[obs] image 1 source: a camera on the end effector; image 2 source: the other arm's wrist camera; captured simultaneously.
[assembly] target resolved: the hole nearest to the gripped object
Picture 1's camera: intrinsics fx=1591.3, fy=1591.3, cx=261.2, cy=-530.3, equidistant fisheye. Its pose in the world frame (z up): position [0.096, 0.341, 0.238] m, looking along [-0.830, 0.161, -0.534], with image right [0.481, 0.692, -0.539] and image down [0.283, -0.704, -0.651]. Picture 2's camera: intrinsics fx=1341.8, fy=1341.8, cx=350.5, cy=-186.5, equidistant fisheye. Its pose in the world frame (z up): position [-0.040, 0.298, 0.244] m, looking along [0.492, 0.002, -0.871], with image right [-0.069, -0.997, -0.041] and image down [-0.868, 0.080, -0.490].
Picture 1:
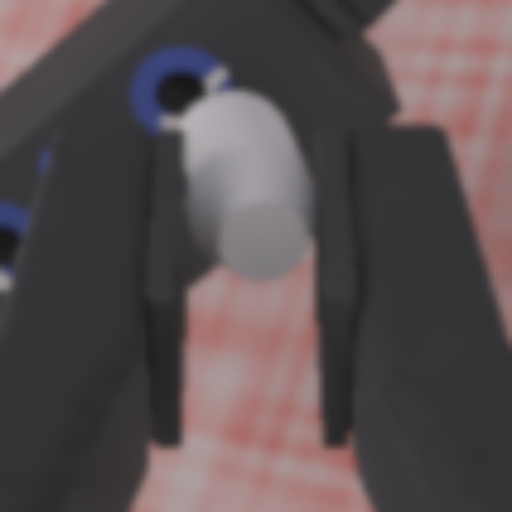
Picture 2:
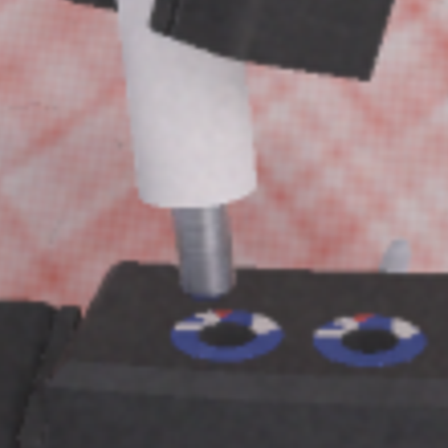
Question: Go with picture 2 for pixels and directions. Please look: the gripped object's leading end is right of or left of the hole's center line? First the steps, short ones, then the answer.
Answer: Tip at (209, 292), hole at (226, 335)
Gap along the axis ≈ 2.7 mm
Pushed straight in, it lands at (209, 316)
Its miss has a component of 16.1 px left
Scale that way ≈ 10.26 px/mm
Offset = 16.1 / 10.26 = 1.6 mm
=> Left

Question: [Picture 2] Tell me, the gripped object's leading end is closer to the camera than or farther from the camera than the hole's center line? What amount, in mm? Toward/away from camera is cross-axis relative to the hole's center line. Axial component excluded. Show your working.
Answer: Picture 2: tip at (209, 292), hole at (226, 335)
Picture 1: tip at (221, 114), hole at (181, 94)
Let g be the gap along the axis, d the offset away from picture 2's camera, and s the offset to the right in picture 2
s ≈ -1.6 mm
In picture 2 it looks 4.3 mm out along the axis: 0.89 g + 0.45 d = 4.3
In picture 1 it looks 4.3 mm across the axis (right is positive): 0.81 d - 0.59 s = 4.3
Solving: g = 2.7 mm, d = 4.1 mm
=> 4.1 mm farther

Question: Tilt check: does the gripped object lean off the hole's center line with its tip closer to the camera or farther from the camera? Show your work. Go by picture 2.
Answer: Tip at (209, 292)
20 mm back along its center line: (188, 99)
If it were straight, that would be at (205, 100)
The difference has a component of 2.2 px farther from the camera
At about 3.02 px/mm, that's 2.2 / 3.02 = 0.7 mm
Its rear end leans asin(0.7 / 20) = 2° that way, so its tip points closer to the camera
=> Closer

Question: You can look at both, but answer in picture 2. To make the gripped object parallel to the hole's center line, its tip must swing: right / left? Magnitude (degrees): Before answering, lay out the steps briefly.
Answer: Tip at (209, 292)
20 mm back along its center line: (188, 99)
If it were straight, that would be at (205, 100)
The difference has a component of 17.3 px left
At about 10.57 px/mm, that's 17.3 / 10.57 = 1.6 mm
Its rear end leans asin(1.6 / 20) = 5° that way, so its tip points right
=> 5 deg left

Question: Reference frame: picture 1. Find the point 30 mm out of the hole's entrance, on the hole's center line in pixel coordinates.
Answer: (177, 199)

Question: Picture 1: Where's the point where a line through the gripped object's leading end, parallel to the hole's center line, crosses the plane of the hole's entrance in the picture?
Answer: (221, 106)

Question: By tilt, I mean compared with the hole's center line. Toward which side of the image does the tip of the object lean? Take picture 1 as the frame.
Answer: Left

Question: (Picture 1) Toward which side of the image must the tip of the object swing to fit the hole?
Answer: Right
